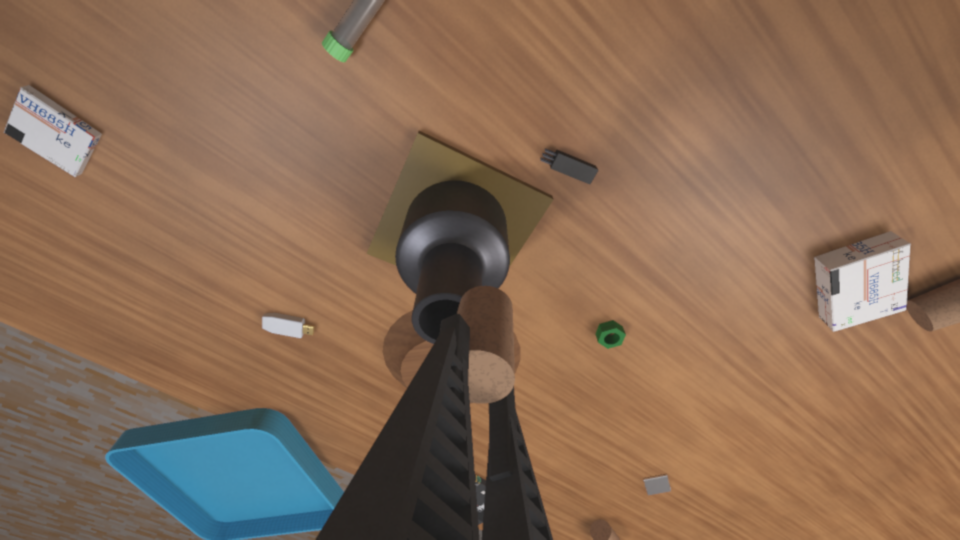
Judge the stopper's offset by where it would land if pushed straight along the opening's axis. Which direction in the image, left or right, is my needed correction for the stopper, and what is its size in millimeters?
Left, 15.4 mm
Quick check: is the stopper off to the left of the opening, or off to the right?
It's off to the right.
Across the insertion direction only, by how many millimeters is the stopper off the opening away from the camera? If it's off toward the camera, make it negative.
-10.1 mm
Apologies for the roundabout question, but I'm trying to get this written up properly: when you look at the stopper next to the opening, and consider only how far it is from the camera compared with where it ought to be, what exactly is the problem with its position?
It's too close to the camera
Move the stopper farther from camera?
Yes
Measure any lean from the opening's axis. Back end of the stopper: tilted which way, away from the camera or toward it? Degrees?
Toward the camera, 2°
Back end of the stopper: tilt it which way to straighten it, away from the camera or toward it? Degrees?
Away from the camera, 2°
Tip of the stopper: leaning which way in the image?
Right
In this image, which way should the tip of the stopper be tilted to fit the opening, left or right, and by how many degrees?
Left, 5 degrees
